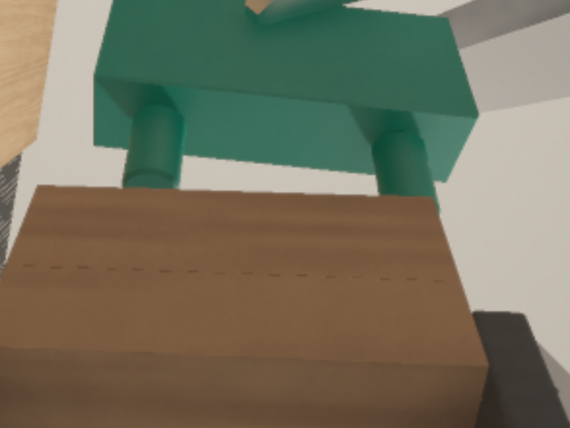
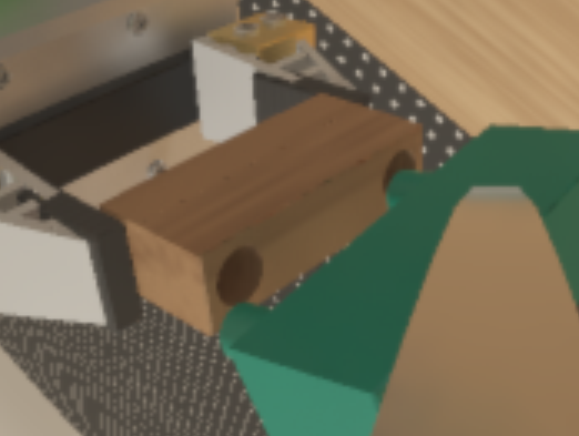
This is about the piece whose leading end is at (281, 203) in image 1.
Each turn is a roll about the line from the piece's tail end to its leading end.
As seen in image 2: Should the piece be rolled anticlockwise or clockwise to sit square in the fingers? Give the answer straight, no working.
Clockwise
